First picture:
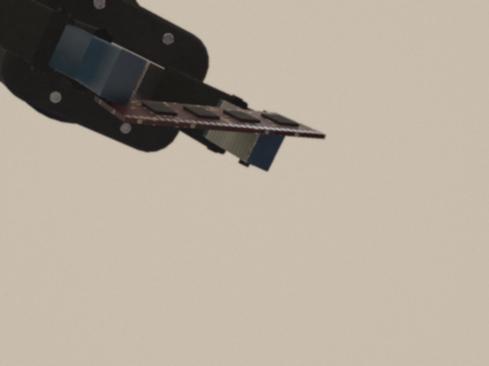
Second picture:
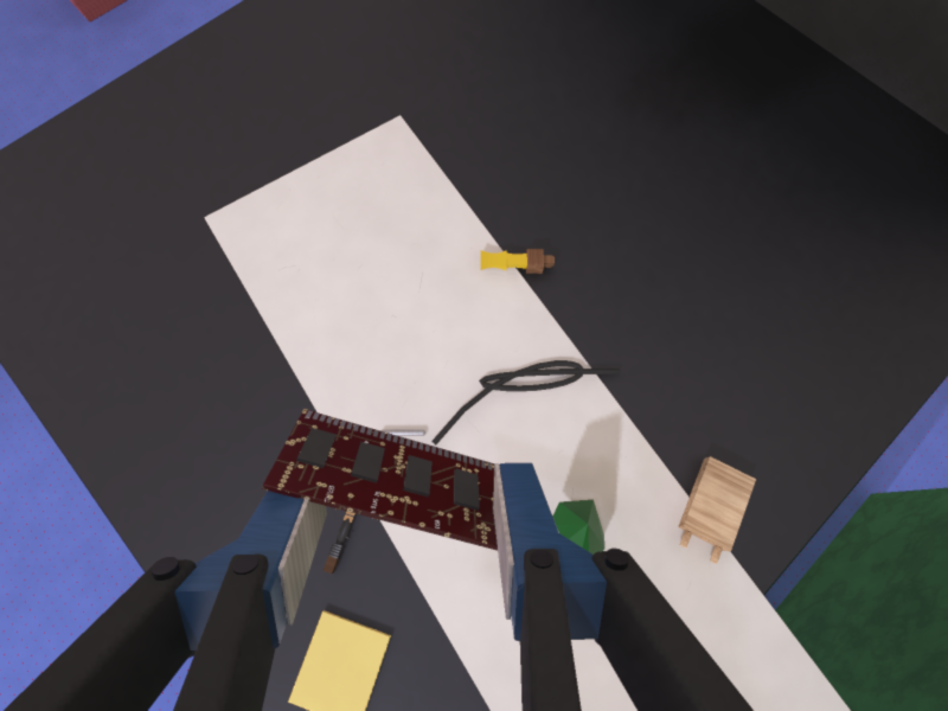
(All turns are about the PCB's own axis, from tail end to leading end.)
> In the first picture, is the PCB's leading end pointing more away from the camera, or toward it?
Toward

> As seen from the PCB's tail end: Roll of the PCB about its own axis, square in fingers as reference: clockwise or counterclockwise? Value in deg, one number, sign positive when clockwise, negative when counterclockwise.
19

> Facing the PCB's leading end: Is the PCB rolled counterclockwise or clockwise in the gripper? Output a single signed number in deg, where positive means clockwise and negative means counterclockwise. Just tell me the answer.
-19

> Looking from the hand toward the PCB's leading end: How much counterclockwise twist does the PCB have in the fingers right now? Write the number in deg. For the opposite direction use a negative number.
-19

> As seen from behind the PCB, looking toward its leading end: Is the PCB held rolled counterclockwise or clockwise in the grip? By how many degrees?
Clockwise, 19°
